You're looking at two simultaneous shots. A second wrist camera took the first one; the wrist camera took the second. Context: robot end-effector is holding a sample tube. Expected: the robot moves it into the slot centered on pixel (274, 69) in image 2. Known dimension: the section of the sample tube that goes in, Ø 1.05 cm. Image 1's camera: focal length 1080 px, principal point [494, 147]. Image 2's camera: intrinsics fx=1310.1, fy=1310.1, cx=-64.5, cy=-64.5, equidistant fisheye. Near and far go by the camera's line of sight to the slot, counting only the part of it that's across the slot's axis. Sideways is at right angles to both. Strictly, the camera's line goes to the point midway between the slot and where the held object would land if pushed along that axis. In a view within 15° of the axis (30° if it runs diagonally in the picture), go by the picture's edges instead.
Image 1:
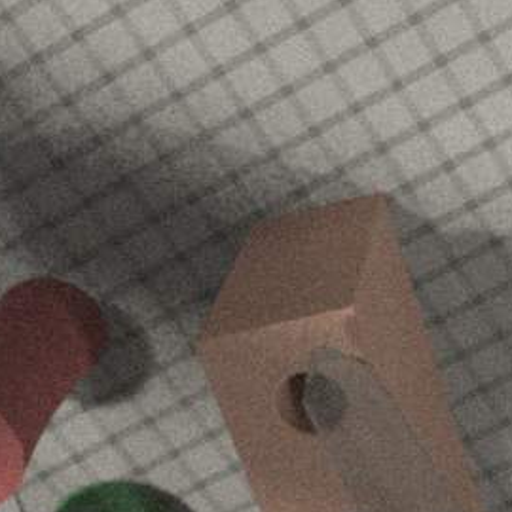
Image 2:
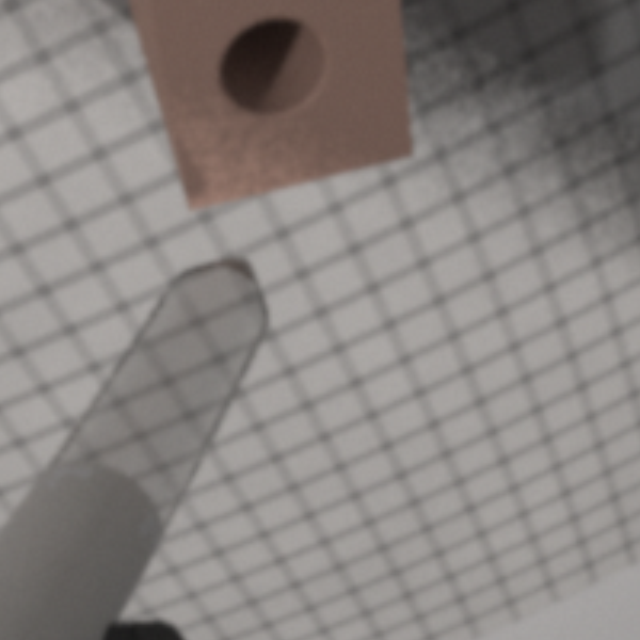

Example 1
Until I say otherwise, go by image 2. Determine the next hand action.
Swing the sample tube's back end 21.1° right and 17.4° away from the camera, pivoting on its tip. Move the sample tube 11 mm right and 13 mm towards the camera. Then push it straight in.
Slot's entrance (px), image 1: [310, 404]
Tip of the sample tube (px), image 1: [319, 352]
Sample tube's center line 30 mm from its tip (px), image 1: [397, 488]
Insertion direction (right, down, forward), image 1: [0.00, -0.34, 0.94]
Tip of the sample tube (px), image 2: [240, 268]
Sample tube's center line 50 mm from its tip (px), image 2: [54, 582]
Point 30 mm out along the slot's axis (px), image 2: [351, 233]
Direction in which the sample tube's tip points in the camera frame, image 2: [0.45, -0.24, 0.86]
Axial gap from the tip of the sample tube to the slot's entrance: 12 mm
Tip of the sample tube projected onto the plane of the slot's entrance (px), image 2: [219, 203]
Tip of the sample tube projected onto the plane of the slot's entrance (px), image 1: [331, 311]
